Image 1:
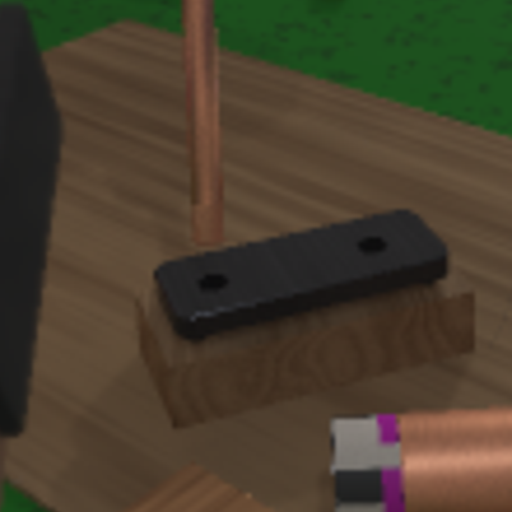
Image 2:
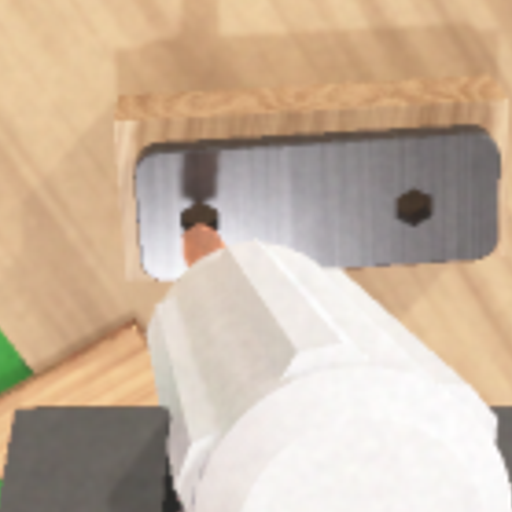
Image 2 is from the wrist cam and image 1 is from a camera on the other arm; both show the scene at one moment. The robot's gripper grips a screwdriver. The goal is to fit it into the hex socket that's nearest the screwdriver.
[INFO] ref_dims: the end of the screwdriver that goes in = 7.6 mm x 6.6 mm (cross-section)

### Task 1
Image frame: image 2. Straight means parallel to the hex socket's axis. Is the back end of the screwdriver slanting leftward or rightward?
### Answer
It slants rightward.
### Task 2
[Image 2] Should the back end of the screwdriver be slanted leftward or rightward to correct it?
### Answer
It should be slanted leftward.
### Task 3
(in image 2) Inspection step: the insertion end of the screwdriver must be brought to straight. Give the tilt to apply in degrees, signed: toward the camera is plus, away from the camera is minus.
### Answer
15°
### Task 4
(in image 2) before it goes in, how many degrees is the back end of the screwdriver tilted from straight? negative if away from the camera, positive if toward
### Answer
+15°
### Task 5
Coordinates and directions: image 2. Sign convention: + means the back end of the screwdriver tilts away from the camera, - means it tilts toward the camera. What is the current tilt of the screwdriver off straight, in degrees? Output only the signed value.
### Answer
-15
